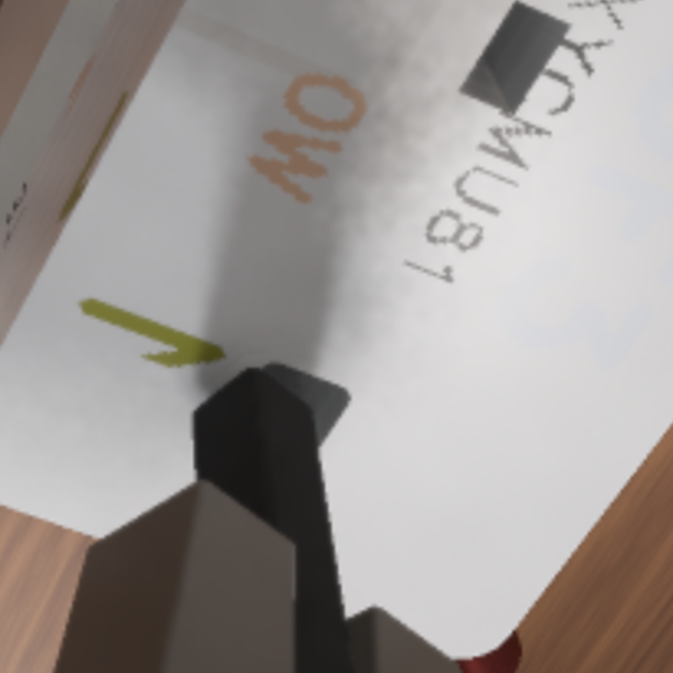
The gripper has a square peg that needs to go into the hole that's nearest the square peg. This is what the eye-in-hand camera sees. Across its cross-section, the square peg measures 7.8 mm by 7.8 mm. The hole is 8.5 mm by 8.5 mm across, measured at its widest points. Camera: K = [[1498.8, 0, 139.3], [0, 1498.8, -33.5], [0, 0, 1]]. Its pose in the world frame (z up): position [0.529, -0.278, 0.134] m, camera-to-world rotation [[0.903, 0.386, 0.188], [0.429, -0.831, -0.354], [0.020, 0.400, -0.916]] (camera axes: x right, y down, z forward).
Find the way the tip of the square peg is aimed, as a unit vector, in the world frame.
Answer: [-0.01, 0.04, -1.00]
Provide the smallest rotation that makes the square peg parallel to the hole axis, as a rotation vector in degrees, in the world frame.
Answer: [-2, 0, 0]
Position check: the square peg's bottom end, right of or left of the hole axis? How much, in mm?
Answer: Left, 3.0 mm
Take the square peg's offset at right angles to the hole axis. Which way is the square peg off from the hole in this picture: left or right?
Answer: left
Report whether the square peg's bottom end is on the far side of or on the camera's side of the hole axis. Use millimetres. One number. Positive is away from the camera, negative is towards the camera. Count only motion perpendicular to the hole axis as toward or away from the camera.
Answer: -1.6
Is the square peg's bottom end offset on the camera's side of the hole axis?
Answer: Yes
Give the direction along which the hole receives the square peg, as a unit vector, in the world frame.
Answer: [0.00, 0.00, -1.00]
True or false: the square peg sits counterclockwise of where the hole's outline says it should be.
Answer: False.
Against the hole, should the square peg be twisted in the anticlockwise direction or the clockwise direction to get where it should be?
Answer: anticlockwise
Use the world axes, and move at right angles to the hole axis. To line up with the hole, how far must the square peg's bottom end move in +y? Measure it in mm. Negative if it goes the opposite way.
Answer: 0.3
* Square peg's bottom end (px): (252, 414)
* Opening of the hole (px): (288, 412)
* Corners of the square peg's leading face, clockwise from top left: (186, 416), (253, 362), (318, 413), (251, 464)
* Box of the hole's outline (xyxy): [221, 358, 357, 464]
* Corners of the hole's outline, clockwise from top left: (267, 358), (357, 392), (309, 464), (221, 432)
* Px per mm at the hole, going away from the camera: 9.4
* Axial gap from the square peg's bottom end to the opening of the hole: 1.6 mm
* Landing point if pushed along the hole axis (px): (250, 401)
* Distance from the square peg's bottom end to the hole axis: 3.5 mm
